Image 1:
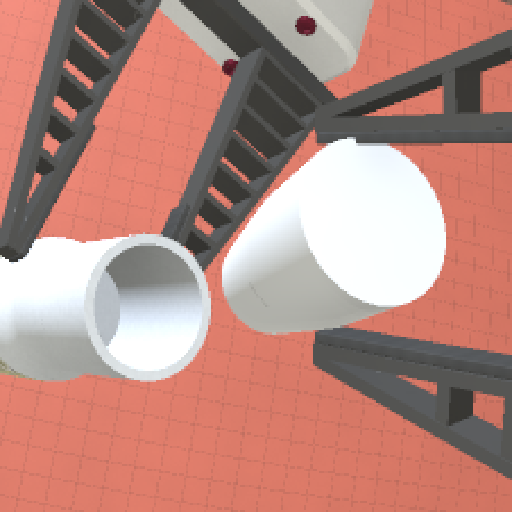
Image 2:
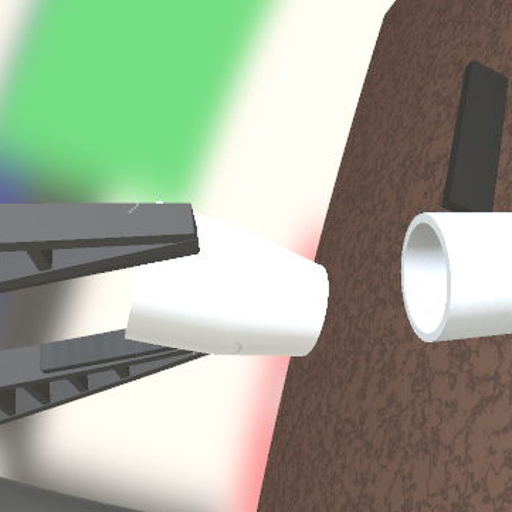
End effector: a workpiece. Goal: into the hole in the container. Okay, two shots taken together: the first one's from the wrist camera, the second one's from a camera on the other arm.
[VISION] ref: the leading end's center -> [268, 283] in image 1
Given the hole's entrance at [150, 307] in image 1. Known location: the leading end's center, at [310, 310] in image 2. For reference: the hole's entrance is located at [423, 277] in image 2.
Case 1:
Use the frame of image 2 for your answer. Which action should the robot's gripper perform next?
Swing the workpiece's rear end 14° toward the bottom of the picture and 8° away from the viewer, pivoting on its leading end. Move the workpiece 4.3 mm toward the top of the picture and 5.1 mm away from the viewer. Then slide it straight in.
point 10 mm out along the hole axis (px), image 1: [187, 306]
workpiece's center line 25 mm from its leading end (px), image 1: [373, 221]
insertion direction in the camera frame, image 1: [-0.48, 0.17, 0.86]
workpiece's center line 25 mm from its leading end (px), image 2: [143, 270]
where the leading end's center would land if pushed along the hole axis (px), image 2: [437, 303]
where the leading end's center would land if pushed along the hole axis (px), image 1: [184, 288]
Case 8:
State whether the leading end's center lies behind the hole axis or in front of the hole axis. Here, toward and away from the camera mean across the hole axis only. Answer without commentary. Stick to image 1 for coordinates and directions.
behind
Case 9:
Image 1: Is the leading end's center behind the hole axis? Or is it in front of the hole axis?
behind
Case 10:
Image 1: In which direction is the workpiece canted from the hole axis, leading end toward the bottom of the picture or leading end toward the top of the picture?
down
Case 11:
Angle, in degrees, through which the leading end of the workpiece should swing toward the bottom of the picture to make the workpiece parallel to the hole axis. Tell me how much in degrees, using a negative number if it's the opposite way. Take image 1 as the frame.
-13
